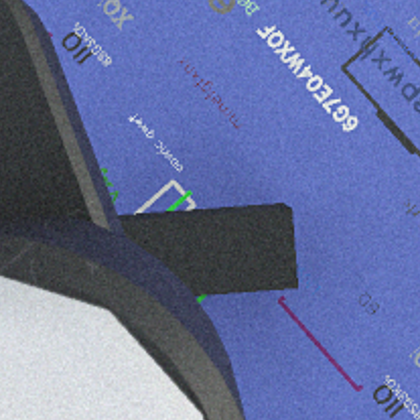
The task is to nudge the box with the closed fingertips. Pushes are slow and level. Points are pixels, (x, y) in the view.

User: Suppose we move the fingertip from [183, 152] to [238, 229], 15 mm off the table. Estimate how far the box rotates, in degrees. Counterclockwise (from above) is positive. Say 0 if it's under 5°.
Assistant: -18
